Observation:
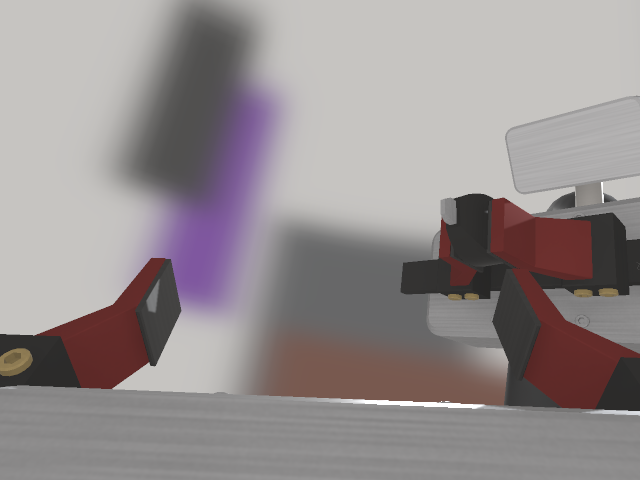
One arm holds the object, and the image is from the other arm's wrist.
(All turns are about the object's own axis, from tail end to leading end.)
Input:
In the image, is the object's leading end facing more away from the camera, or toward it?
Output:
toward

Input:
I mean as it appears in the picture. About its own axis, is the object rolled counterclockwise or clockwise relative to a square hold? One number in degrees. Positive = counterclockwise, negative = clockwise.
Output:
5

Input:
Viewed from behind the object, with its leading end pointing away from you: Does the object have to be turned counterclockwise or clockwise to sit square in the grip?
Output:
counterclockwise
